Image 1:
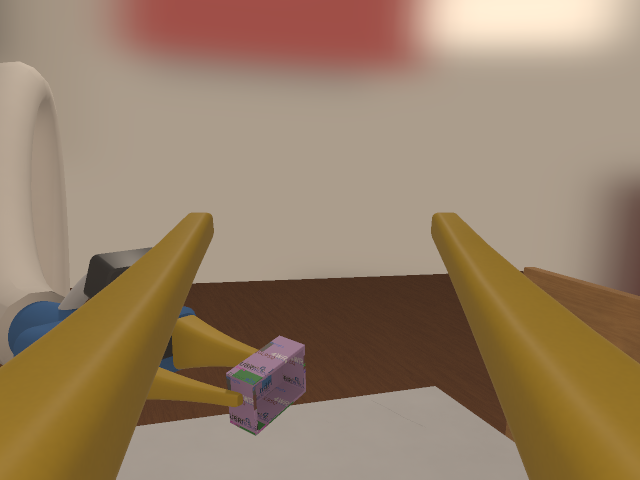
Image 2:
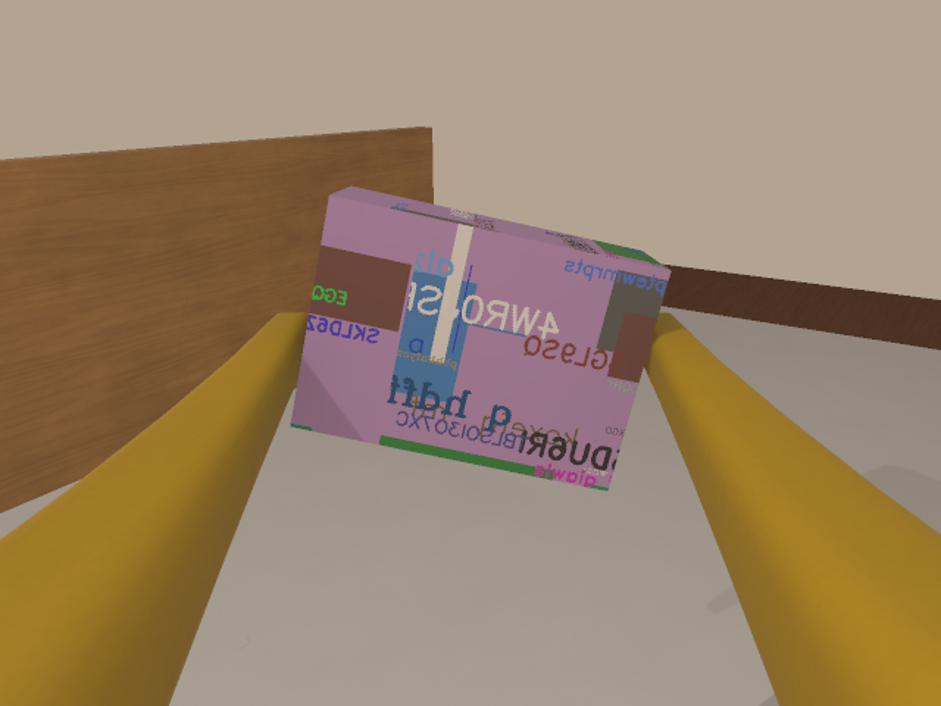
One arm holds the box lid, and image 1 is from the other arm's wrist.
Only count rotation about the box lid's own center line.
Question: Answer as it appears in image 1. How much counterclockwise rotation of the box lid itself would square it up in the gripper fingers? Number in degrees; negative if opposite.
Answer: -12

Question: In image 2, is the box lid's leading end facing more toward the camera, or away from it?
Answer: away

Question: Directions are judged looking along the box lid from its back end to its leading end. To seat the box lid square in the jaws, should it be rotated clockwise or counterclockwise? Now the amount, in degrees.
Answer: counterclockwise, 12°

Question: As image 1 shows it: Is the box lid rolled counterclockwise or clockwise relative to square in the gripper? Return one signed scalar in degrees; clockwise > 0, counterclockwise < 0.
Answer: -12
